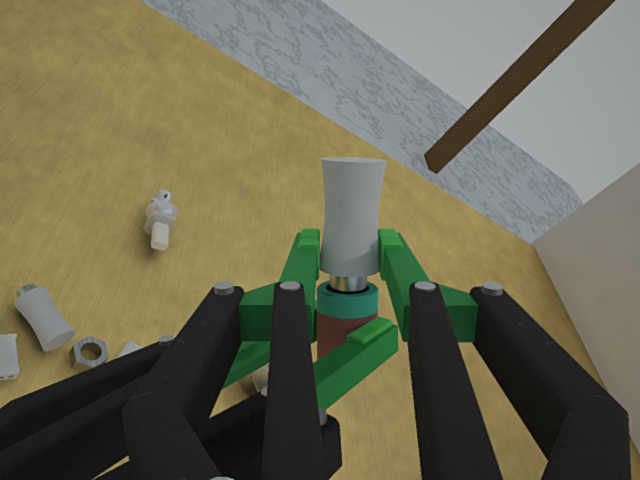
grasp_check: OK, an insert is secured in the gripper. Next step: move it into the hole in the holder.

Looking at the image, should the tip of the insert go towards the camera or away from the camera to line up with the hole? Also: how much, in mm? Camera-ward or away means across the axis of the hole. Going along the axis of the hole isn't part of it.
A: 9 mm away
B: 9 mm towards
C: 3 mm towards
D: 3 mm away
D

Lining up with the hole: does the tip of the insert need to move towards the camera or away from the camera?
Away

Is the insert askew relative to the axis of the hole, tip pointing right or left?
Left

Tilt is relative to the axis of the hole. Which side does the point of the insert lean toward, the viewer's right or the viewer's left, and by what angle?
The viewer's left, 2°

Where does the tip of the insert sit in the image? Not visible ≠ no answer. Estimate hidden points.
[348, 285]

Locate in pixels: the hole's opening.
[347, 287]

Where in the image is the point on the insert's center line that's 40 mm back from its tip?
[353, 160]

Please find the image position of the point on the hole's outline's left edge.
[326, 287]

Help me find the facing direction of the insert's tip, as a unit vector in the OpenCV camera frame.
[-0.03, 0.97, 0.24]

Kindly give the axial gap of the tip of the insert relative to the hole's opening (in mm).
2 mm

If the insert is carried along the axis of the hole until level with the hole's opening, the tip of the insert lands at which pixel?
[348, 290]

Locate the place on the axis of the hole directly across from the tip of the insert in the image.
[347, 282]
